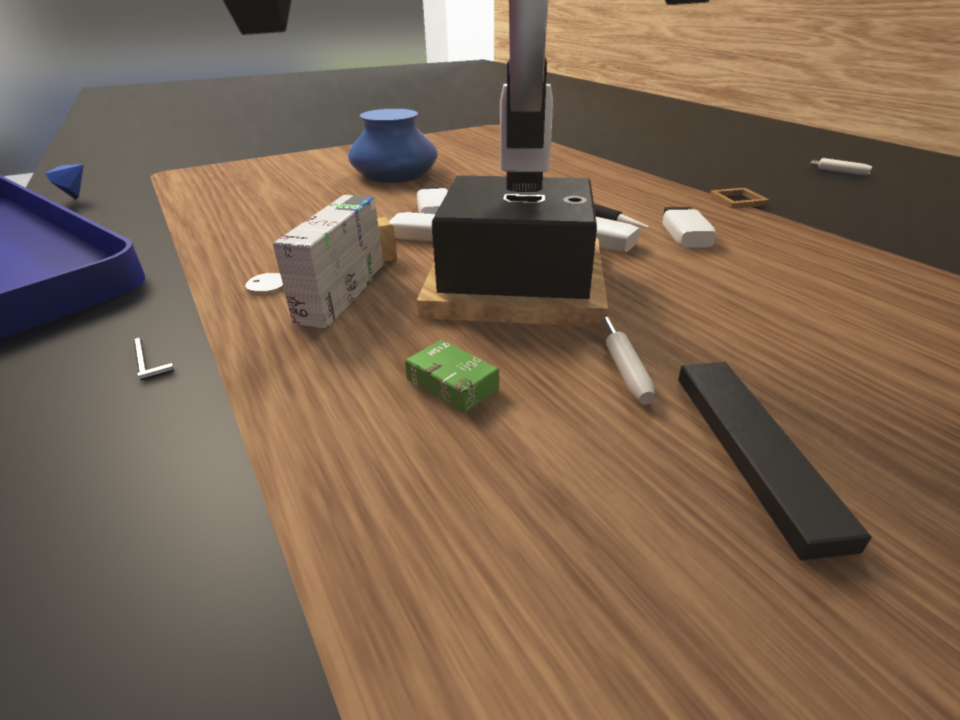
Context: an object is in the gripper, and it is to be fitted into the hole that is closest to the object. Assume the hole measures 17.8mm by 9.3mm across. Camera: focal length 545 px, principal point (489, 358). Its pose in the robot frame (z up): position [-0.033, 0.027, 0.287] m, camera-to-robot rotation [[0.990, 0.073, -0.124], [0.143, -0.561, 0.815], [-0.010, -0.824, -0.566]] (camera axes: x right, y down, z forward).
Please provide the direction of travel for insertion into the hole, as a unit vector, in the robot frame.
[0.00, 0.00, -1.00]

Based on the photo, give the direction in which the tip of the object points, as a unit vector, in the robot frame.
[0.00, -0.04, -1.00]

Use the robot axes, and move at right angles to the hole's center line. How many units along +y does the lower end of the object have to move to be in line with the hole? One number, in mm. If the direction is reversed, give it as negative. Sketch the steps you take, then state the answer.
Move right ≈ 0.0 mm, along [1.00, 0.08, 0.00]
Move to the far side ≈ -0.1 mm, along [-0.08, 1.00, 0.00]
y: 0.0 × 0.08 + -0.1 × 1.0 = -0.1 mm
So: -0.1

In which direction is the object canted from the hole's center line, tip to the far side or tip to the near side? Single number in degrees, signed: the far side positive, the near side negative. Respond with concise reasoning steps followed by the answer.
If it were straight, the object would be seen about 73° from end-on
It's seen about 75° from end-on
Its back end leans 75 - 73 = 2° to the far side, so its tip points to the near side
So: -2

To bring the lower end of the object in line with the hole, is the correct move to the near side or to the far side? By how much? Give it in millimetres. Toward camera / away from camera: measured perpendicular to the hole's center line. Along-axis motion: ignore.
0.1 mm to the near side
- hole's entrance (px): (524, 198)
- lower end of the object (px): (524, 189)
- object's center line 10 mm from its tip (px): (524, 168)
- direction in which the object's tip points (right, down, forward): [0.01, 0.84, 0.54]
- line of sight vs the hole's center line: 72°
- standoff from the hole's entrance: 4.4 mm
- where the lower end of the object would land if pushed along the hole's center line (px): (524, 198)
